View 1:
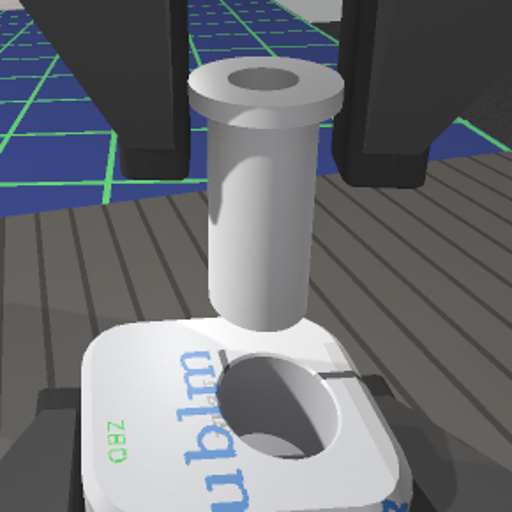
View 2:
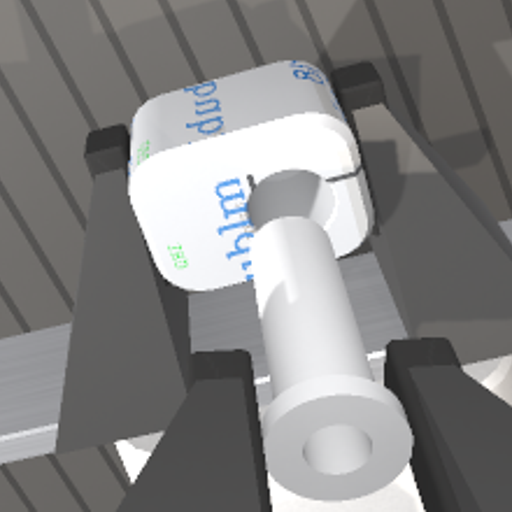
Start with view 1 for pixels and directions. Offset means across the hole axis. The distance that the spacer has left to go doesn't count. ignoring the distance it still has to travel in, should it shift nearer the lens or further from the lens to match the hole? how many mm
nearer the lens, 2.9 mm
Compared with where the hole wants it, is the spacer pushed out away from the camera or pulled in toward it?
Pushed out
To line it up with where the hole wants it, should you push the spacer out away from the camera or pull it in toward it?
Pull in
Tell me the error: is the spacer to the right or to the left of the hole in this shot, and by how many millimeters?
To the left, 2.8 millimeters
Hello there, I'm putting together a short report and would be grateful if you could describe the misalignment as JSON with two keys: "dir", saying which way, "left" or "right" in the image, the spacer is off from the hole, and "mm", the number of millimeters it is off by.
{"dir": "left", "mm": 2.8}
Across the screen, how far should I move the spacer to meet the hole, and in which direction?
2.8 mm to the right
